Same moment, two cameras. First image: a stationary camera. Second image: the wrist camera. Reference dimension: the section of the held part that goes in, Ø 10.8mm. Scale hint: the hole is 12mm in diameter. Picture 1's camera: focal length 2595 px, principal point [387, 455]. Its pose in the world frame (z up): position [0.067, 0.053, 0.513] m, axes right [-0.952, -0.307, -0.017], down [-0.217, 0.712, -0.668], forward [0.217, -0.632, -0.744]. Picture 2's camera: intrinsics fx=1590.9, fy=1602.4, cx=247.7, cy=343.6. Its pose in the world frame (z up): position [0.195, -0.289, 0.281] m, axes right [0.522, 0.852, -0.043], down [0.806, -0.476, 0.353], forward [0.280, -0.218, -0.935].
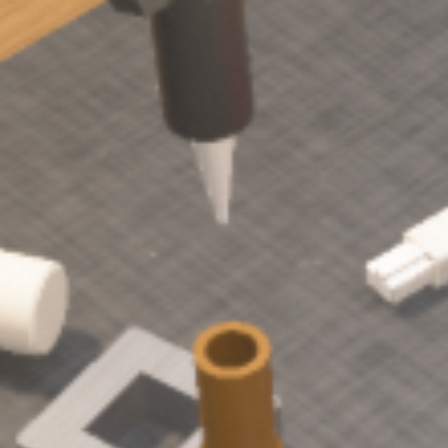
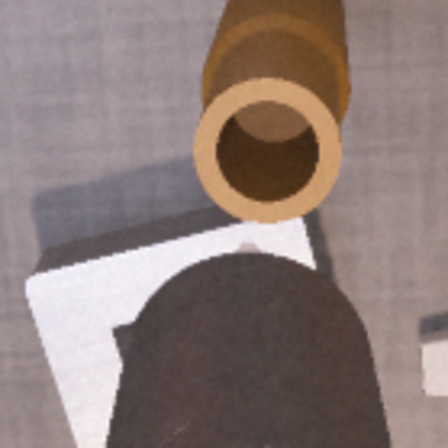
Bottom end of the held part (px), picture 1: [222, 220]
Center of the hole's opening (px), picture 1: [231, 349]
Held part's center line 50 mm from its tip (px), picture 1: [200, 39]
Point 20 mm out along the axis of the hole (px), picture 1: [225, 285]
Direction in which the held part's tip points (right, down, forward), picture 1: [0.04, 0.64, 0.77]
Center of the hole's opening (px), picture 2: [267, 152]
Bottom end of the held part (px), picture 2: [248, 252]
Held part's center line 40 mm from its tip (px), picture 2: [248, 416]
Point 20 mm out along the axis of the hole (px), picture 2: [261, 198]
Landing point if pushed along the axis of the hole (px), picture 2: [262, 151]
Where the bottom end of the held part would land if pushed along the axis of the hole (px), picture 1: [233, 348]
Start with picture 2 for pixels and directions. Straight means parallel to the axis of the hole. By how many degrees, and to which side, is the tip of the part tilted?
2.4° to the left
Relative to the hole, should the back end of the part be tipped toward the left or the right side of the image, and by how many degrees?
Toward the left side, 2.4 degrees
